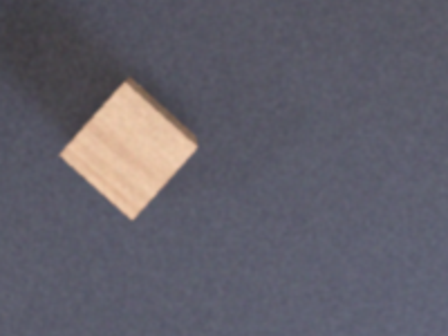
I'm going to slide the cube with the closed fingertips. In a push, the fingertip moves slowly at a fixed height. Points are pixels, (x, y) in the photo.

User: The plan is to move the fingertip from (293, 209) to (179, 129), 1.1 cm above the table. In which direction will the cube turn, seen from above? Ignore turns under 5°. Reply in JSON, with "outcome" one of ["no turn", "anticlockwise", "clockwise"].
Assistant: {"outcome": "anticlockwise"}
